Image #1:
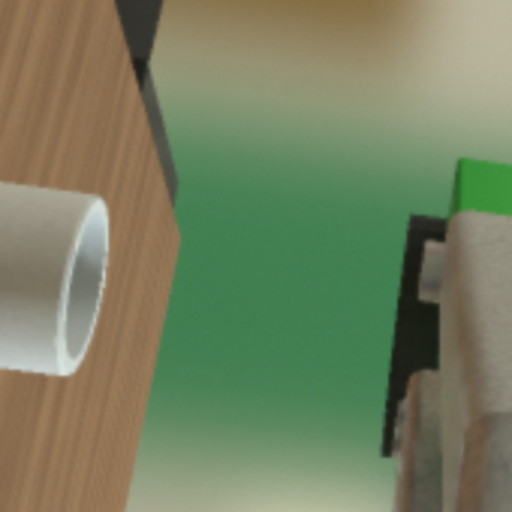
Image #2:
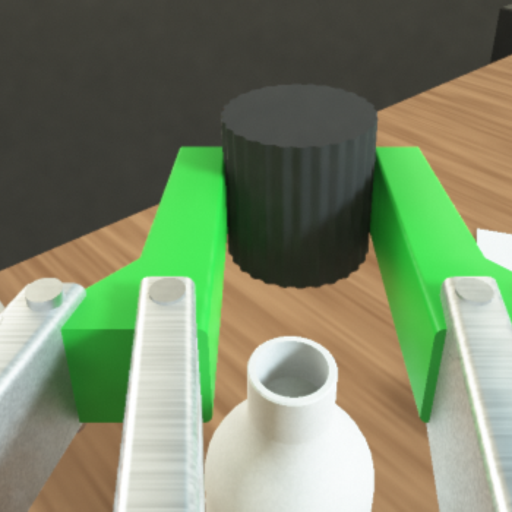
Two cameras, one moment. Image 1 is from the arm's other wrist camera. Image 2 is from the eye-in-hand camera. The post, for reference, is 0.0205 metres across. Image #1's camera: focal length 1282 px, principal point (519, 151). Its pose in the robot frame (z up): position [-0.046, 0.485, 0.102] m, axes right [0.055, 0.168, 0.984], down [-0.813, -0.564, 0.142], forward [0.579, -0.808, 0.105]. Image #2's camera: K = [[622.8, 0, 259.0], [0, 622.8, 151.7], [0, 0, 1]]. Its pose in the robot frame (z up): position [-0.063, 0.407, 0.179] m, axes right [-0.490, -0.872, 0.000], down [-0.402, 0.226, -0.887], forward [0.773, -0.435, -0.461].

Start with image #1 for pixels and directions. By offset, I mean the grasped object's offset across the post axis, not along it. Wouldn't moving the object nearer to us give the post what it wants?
No
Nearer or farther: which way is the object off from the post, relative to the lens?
Nearer
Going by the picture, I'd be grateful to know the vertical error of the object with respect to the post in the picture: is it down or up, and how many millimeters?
Down, 1.0 mm
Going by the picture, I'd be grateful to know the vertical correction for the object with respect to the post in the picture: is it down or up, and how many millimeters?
Up, 1.0 mm
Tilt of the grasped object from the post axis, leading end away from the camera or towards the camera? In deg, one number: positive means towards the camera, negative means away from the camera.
-1
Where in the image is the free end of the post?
(86, 285)
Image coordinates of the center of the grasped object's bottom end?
(395, 333)
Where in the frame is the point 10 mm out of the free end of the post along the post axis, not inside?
(175, 296)
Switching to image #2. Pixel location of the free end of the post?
(292, 367)
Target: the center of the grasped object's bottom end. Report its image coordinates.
(297, 243)
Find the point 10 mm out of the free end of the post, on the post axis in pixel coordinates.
(293, 334)
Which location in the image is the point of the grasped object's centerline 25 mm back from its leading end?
(298, 129)
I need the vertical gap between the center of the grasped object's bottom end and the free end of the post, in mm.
35.6 mm
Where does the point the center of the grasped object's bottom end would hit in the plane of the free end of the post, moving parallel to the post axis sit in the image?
(293, 372)
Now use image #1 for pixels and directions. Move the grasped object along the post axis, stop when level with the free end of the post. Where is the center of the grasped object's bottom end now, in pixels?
(82, 293)
